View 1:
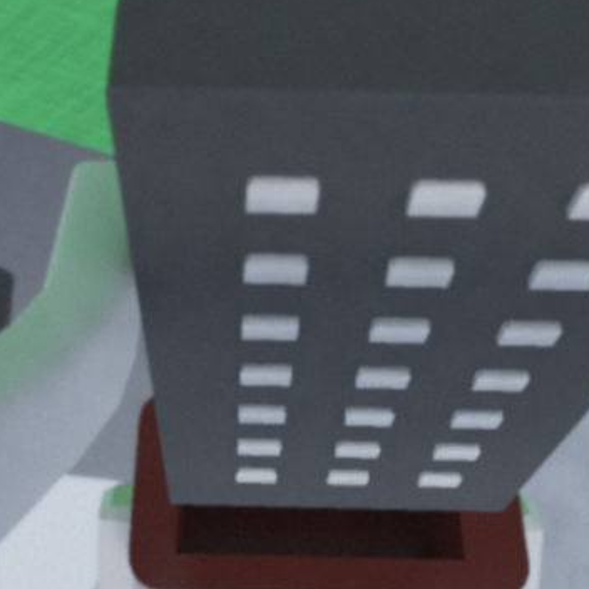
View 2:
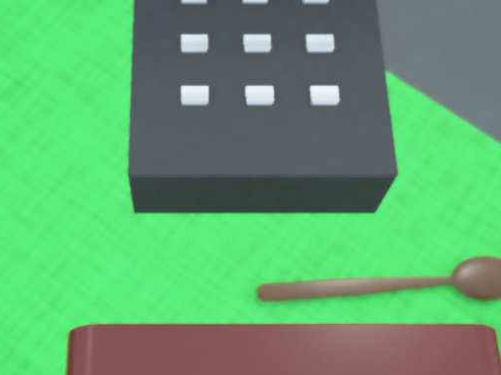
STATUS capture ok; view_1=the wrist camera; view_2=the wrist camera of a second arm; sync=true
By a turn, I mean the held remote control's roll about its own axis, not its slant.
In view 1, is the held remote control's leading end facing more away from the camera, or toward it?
away
